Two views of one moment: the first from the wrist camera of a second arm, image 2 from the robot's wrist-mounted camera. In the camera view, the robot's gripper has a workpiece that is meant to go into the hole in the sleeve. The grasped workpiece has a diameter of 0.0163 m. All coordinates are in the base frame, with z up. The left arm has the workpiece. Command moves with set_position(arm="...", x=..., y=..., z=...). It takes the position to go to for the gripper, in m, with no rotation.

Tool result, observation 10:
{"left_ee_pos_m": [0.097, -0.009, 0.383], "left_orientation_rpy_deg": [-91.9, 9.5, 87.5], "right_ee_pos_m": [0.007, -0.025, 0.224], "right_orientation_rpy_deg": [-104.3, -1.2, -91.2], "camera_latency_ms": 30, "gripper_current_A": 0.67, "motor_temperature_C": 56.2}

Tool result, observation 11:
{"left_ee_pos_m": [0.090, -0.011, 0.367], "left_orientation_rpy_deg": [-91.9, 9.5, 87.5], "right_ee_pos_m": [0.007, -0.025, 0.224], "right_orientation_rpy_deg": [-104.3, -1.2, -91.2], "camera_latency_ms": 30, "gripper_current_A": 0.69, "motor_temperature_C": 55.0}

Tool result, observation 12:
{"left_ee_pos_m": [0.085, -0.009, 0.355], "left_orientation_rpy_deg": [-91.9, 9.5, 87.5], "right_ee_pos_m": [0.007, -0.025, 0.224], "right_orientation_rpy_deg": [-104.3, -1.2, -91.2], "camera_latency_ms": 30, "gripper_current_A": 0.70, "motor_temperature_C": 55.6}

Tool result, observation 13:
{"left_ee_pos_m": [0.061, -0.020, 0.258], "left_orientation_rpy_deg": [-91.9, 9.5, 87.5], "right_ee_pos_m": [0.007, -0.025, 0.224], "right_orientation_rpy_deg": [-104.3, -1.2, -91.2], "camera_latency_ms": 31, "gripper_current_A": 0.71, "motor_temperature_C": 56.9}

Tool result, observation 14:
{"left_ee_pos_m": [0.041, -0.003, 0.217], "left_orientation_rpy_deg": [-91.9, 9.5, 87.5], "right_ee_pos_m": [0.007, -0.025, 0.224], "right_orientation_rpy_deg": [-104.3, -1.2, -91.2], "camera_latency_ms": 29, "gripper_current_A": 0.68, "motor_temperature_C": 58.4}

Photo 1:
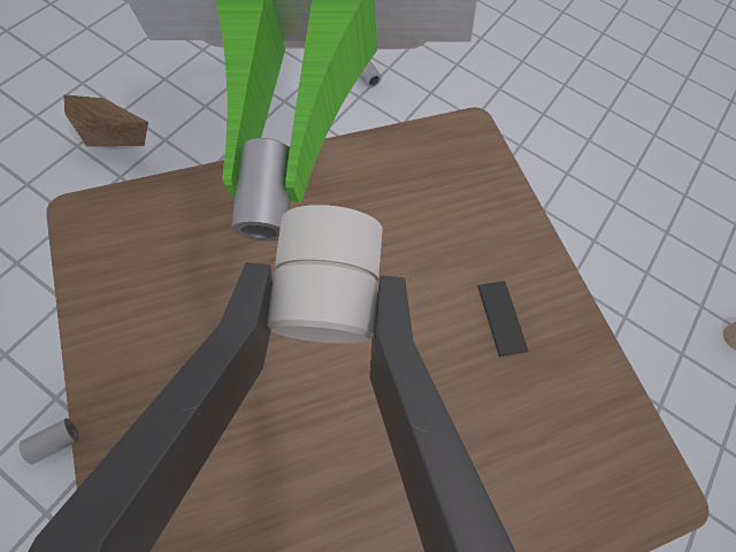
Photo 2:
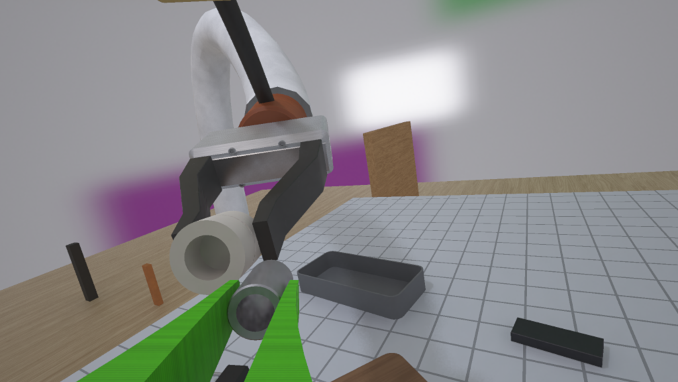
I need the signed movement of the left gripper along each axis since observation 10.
[-0.056, 0.006, -0.166]
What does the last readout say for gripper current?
0.68 A
